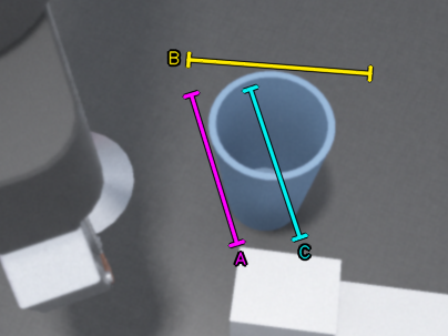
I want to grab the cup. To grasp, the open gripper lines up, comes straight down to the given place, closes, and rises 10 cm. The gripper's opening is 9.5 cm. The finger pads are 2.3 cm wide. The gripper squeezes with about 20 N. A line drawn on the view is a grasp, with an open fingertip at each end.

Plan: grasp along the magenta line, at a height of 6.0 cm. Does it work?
No.
